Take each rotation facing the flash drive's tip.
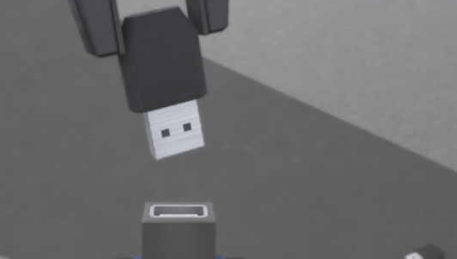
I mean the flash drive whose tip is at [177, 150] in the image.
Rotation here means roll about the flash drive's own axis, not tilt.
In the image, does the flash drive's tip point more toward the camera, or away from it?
away
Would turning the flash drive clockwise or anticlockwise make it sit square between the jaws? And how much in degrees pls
6° clockwise
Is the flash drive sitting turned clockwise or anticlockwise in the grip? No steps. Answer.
anticlockwise
